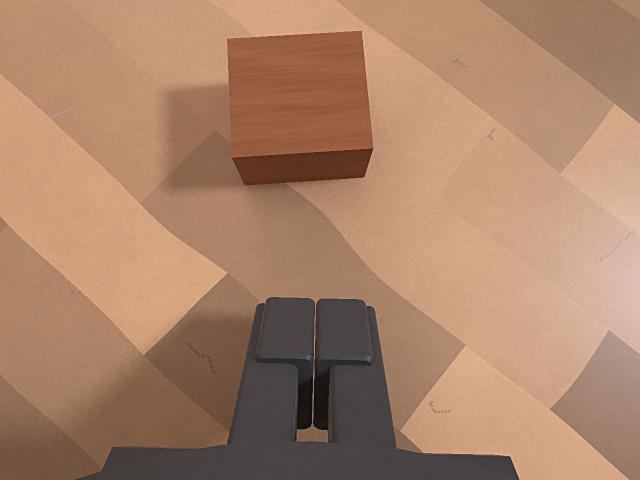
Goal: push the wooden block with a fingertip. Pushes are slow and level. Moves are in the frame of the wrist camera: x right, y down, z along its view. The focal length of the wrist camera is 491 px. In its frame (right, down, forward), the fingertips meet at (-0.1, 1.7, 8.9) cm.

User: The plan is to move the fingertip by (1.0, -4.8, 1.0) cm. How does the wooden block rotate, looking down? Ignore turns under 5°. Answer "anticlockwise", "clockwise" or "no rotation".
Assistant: anticlockwise
